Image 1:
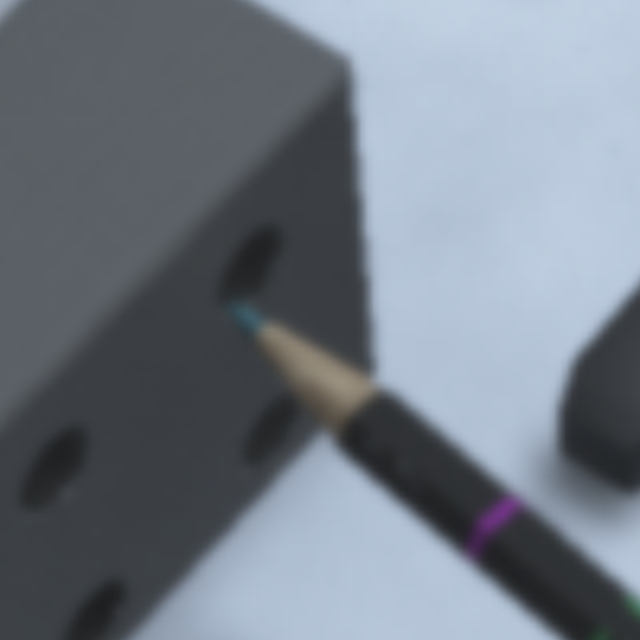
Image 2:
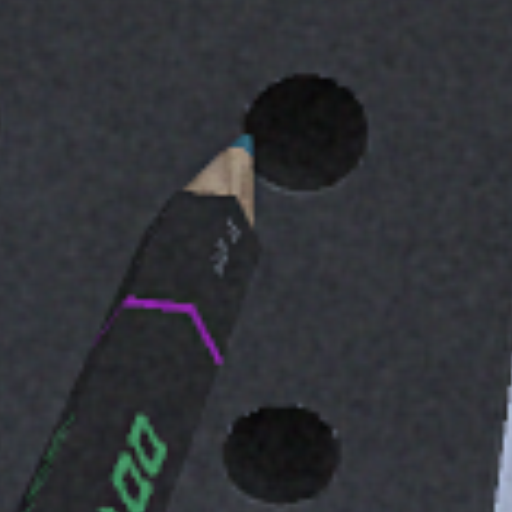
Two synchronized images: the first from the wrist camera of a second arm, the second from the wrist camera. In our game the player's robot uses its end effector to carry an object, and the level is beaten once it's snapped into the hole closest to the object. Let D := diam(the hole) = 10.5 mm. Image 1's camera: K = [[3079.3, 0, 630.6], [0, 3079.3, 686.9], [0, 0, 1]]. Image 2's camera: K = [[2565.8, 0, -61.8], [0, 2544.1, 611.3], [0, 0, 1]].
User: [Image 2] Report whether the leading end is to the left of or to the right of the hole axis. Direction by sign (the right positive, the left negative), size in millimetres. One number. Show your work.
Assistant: Leading end at (245,139), hole at (304,135)
Gap along the axis ≈ 1.3 mm
Pushed straight in, it lands at (245,132)
Its miss has a component of 58.9 px to the left
Scale that way ≈ 11.98 px/mm
Offset = 58.9 / 11.98 = 4.9 mm
Answer: -4.9
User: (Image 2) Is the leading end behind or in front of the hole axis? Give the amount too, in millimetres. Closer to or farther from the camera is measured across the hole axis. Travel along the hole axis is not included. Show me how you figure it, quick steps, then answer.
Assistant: Image 2: leading end at (245,139), hole at (304,135)
Image 1: leading end at (230,307), hole at (250,270)
Let g be the gap along the axis, d the offset away from image 2's camera, and s the offset to the right in image 2
s ≈ -4.9 mm
In image 2 it looks 0.2 mm out along the axis: 0.39 g + 0.92 d + 0.03 s = 0.2
In image 1 it looks 0.2 mm out along the axis: 0.91 g + 0.38 d + 0.18 s = 0.2
Solving: g = 1.3 mm, d = -0.2 mm
Answer: in front, 0.2 mm
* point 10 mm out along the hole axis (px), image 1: (324,317)
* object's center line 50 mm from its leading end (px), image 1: (571,595)
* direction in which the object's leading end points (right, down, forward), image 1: [-0.73, -0.62, 0.30]
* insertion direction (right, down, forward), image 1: [-0.81, -0.53, 0.26]
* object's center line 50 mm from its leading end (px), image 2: (127,422)
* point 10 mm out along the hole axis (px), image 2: (303,184)
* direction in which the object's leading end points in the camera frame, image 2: [0.26, -0.54, 0.80]
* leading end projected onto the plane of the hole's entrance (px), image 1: (221,300)
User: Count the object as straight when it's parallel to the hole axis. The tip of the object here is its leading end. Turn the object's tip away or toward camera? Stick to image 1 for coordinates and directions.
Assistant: toward
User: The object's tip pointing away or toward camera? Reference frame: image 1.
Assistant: away
